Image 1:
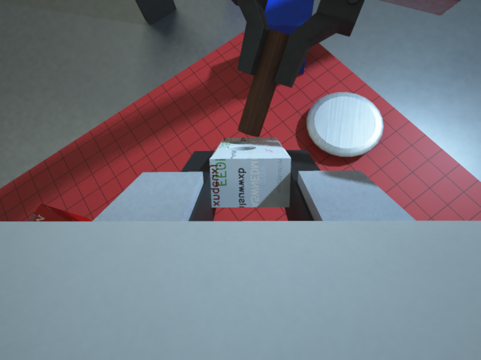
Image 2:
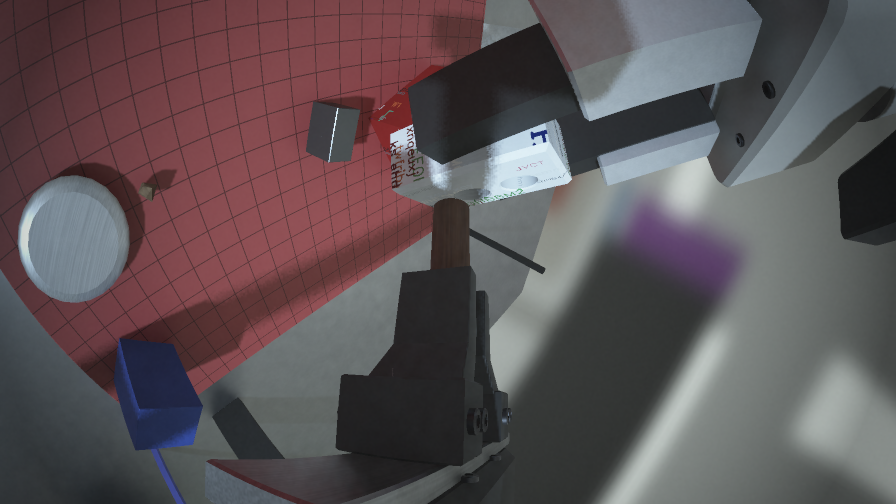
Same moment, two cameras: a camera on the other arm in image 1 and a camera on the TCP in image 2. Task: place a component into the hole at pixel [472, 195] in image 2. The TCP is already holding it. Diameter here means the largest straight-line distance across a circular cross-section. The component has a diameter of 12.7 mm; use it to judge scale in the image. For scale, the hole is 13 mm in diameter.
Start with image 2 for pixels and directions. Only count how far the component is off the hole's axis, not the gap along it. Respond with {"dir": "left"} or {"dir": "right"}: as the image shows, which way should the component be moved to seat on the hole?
{"dir": "right"}
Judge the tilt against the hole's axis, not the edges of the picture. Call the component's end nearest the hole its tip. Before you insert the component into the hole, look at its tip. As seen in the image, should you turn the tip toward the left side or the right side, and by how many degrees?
The left side, 5 degrees
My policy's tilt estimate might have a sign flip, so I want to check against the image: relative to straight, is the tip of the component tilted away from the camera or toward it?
The tip is tilted away from the camera.
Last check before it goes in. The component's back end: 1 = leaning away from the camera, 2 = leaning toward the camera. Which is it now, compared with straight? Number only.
2
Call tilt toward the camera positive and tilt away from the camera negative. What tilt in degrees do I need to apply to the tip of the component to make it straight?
+18°
